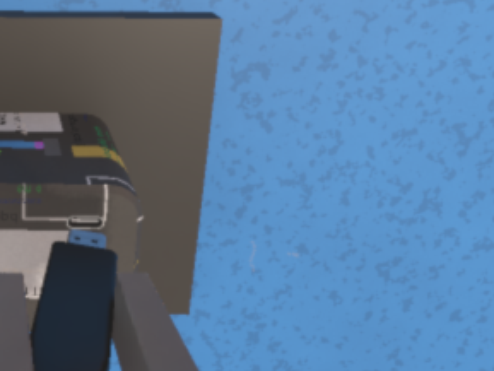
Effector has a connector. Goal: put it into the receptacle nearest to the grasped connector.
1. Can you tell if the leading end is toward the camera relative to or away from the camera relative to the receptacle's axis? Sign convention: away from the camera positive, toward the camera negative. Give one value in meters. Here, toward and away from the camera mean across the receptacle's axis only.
-0.0071
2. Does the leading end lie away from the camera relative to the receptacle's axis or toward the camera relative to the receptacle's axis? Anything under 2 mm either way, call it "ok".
Toward
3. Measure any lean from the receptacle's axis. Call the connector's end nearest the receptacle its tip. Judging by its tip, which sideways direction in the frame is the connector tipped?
Right
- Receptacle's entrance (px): [85, 222]
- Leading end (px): [87, 235]
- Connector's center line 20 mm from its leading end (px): [77, 300]
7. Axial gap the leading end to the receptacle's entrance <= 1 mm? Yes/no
No
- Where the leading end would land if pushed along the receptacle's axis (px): [78, 198]
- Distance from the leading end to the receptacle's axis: 0.0071 m
